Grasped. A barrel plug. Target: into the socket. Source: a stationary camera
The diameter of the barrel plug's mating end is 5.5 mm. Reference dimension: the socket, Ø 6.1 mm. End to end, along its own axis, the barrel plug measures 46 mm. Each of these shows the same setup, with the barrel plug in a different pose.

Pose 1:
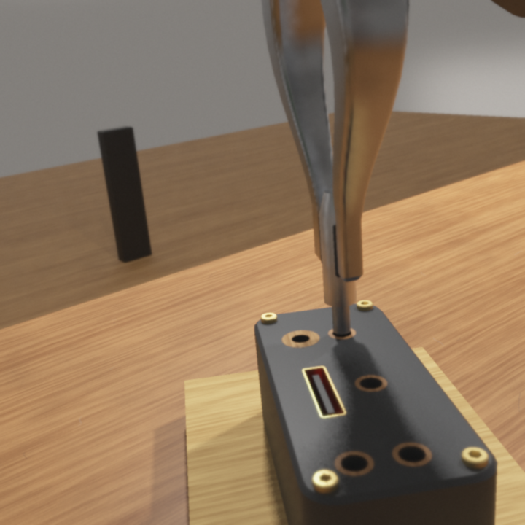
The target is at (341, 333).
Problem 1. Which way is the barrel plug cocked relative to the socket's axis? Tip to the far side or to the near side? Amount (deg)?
0°

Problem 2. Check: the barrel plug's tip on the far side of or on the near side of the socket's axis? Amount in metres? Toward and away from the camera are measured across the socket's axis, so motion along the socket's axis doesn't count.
0.0000 m

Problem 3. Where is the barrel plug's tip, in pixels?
(341, 332)

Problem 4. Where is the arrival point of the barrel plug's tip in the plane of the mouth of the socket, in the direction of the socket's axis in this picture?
(341, 333)

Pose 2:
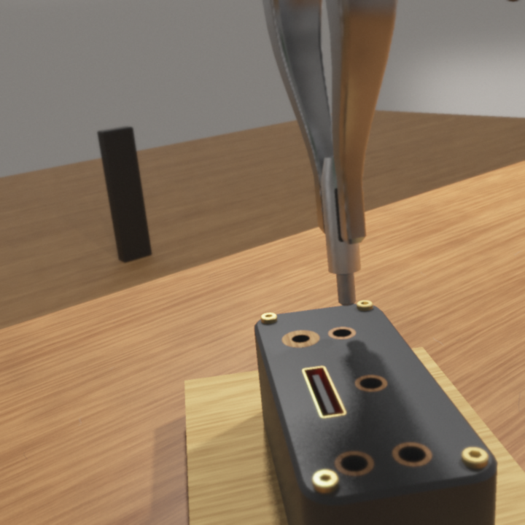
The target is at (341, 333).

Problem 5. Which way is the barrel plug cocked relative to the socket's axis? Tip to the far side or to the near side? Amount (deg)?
near side, 6°

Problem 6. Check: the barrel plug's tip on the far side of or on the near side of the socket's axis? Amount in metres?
far side, 0.0015 m

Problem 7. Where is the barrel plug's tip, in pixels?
(347, 303)

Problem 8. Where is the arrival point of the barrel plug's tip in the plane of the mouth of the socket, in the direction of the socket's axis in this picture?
(348, 330)

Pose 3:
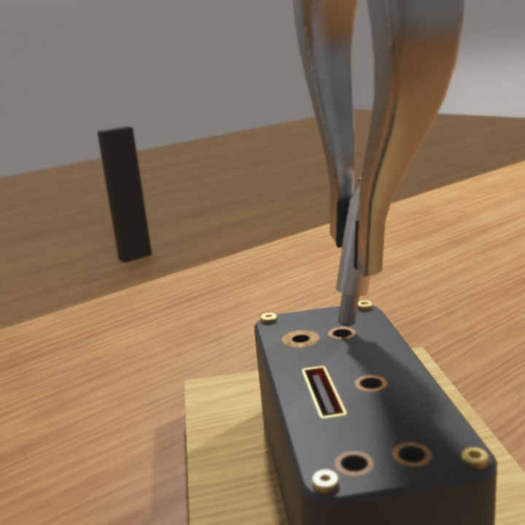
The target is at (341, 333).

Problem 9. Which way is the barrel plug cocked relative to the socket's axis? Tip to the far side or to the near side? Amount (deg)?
near side, 6°

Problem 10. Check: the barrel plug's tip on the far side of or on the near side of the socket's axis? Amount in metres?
far side, 0.0006 m

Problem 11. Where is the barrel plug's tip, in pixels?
(345, 324)

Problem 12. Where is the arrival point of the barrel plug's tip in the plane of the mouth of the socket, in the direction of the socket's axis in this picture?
(346, 332)

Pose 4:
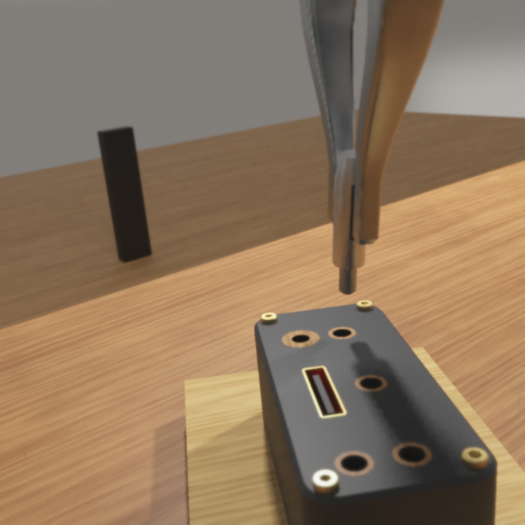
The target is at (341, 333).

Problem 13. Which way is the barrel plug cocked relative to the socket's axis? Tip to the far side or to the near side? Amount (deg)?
far side, 11°

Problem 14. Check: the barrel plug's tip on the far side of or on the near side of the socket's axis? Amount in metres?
far side, 0.0042 m

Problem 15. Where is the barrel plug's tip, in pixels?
(347, 291)

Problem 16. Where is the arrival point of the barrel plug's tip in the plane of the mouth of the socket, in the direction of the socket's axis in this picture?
(348, 327)

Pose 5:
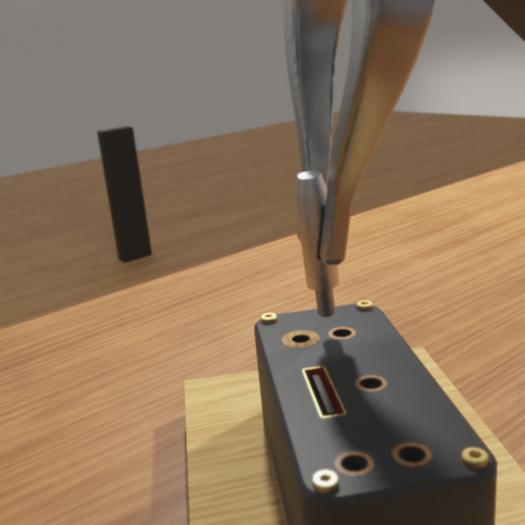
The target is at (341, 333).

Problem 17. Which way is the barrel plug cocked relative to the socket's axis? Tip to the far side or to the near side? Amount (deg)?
far side, 6°

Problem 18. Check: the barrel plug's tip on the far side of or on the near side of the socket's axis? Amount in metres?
far side, 0.0005 m

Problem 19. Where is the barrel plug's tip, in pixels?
(326, 314)

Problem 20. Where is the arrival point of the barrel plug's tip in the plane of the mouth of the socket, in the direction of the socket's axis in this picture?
(327, 333)

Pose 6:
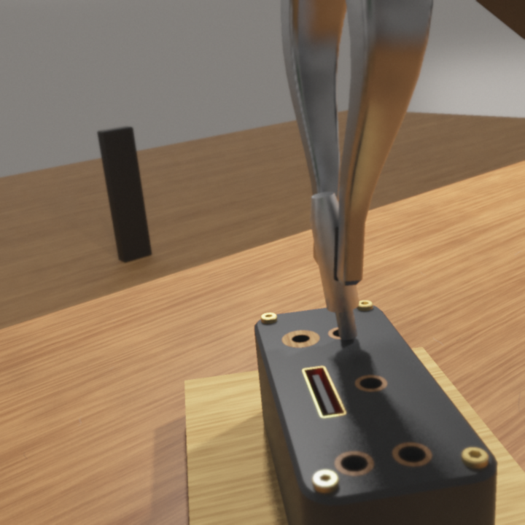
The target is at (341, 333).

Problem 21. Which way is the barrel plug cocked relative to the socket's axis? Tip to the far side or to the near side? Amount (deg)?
near side, 1°

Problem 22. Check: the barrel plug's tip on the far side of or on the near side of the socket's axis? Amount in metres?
near side, 0.0045 m

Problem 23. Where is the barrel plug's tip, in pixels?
(349, 338)

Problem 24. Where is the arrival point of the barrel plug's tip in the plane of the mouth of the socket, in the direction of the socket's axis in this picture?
(349, 339)

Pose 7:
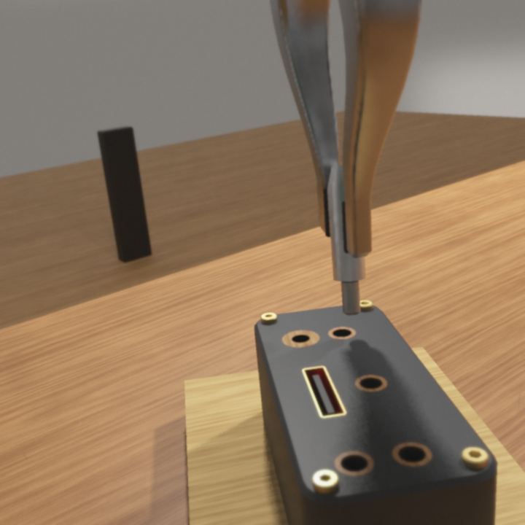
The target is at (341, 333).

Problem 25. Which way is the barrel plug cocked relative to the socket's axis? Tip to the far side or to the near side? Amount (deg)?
near side, 12°

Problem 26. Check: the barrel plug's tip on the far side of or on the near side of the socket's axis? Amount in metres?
near side, 0.0008 m

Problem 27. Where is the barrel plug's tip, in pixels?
(351, 313)

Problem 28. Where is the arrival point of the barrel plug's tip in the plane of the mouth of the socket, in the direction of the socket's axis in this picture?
(352, 333)

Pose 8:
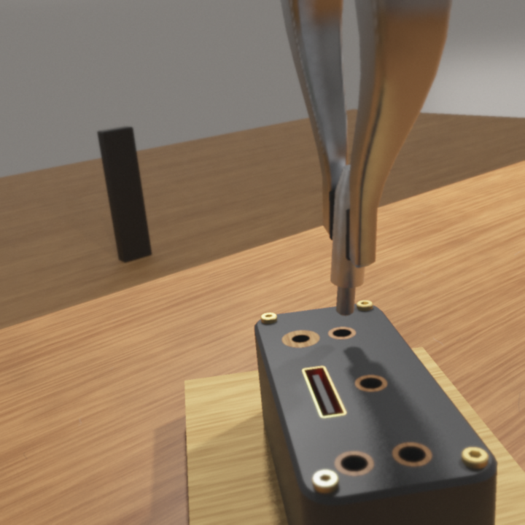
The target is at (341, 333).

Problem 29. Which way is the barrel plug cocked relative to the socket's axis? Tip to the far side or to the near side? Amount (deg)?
far side, 5°

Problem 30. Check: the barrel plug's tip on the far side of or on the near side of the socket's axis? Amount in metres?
near side, 0.0030 m

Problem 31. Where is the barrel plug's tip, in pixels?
(344, 312)

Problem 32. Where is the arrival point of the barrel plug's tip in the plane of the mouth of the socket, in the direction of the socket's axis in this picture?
(345, 337)
